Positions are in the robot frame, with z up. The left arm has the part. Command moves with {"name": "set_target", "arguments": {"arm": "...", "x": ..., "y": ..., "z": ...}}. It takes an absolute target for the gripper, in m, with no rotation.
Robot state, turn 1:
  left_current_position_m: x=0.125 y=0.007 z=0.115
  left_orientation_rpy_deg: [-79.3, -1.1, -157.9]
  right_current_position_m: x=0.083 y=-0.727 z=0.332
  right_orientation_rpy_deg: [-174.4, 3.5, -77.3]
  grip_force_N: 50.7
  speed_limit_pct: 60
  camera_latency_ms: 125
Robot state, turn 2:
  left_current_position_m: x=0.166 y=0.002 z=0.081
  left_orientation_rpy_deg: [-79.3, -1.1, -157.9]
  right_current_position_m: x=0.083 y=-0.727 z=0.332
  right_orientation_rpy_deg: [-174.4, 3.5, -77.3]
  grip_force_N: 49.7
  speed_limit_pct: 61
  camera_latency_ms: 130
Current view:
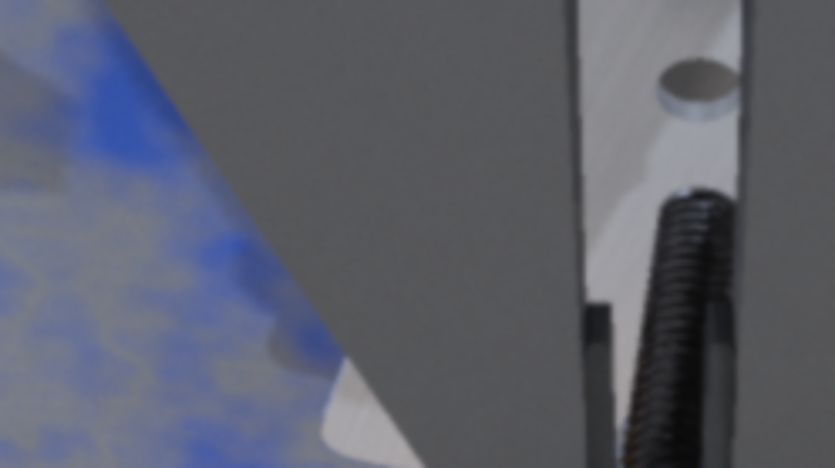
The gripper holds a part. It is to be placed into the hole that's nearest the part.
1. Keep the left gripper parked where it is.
{"name": "set_target", "arguments": {"arm": "left", "x": 0.166, "y": 0.002, "z": 0.081}}
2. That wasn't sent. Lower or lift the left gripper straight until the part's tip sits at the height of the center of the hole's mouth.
{"name": "set_target", "arguments": {"arm": "left", "x": 0.166, "y": 0.002, "z": 0.064}}
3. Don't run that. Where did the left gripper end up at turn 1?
x=0.125 y=0.007 z=0.115
